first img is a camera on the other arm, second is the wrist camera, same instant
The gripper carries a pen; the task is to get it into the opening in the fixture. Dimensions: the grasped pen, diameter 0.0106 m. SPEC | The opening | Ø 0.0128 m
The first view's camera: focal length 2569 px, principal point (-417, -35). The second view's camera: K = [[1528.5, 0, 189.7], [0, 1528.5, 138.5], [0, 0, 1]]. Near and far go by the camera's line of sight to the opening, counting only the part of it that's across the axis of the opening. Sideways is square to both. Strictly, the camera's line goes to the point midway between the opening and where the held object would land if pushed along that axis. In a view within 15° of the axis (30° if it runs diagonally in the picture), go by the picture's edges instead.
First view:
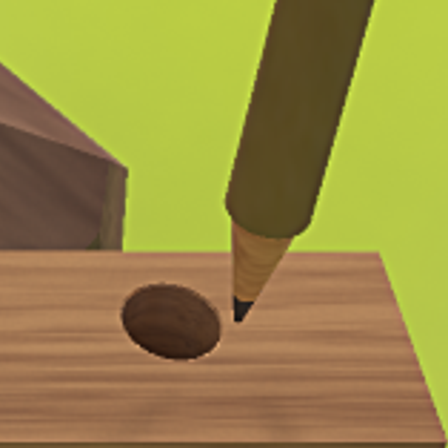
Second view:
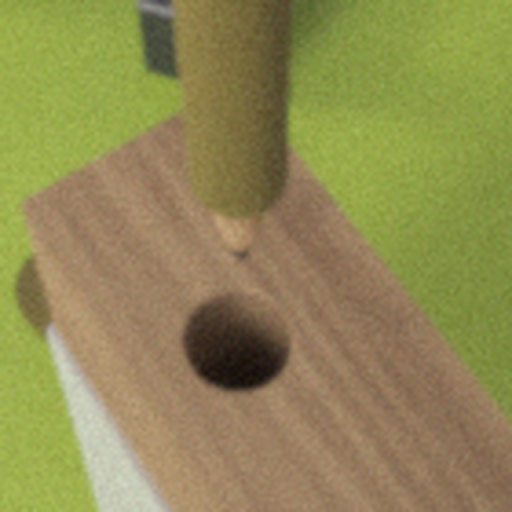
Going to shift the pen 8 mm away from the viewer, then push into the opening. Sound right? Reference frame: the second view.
No. That move goes the wrong way. Move the pen 8 mm toward the viewer. Then slide it straight in.
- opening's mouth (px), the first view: (171, 321)
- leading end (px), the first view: (237, 320)
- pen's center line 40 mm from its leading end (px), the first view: (302, 83)
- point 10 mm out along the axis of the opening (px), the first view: (184, 266)
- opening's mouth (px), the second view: (238, 339)
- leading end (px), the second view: (241, 257)
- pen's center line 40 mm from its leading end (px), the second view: (234, 69)
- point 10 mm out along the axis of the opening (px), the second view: (237, 304)
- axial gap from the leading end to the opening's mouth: 5 mm
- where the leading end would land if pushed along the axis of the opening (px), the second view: (241, 276)
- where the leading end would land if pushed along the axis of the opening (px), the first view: (230, 349)
